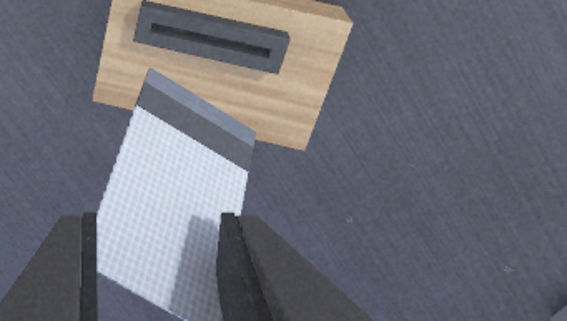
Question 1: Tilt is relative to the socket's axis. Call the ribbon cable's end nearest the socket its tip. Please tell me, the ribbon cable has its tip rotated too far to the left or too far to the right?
Too far to the right.

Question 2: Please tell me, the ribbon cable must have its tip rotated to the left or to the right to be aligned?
To the left.

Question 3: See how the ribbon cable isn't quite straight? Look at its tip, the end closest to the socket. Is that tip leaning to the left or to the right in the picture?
Right

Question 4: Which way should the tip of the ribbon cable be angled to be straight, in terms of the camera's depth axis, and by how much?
Away from the camera, 23°

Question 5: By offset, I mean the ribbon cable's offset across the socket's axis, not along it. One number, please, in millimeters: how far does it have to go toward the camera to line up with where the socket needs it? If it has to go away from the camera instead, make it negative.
+6 mm

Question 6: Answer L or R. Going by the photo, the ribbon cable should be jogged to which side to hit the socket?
R

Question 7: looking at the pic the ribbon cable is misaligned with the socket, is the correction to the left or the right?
to the right

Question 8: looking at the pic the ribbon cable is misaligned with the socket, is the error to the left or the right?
to the left

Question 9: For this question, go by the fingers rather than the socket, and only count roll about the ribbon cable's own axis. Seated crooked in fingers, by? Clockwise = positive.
+27°

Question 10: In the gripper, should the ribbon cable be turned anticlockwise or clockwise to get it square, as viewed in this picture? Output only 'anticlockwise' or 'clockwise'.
anticlockwise

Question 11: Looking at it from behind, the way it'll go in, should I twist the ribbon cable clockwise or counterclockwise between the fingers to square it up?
counterclockwise

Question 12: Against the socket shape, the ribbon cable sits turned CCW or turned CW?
CW

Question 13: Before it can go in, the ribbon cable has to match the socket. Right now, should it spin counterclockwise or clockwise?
counterclockwise

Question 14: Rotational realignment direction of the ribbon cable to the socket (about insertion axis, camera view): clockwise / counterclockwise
counterclockwise
